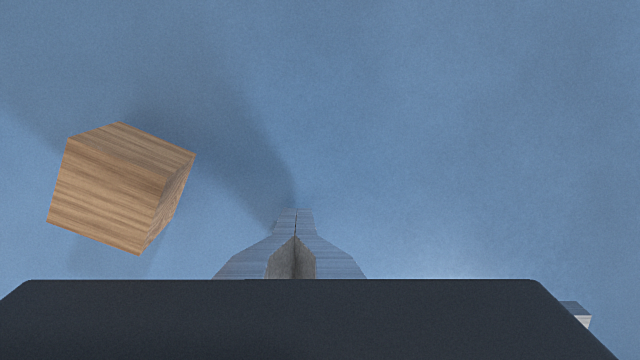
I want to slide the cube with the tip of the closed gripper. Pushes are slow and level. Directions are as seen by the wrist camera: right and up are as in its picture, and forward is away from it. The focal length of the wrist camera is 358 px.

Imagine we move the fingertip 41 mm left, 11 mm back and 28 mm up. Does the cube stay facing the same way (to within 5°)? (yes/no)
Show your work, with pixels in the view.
The push goes from [297, 235] to [176, 158].
In the view, it goes mostly left.
The center of mass is at [128, 184]. Projected to the push's height, it's at [138, 178].
The push's line passes above the center of mass.
Pushing left, above the center of mass, turns it counterclockwise.
Answer: no
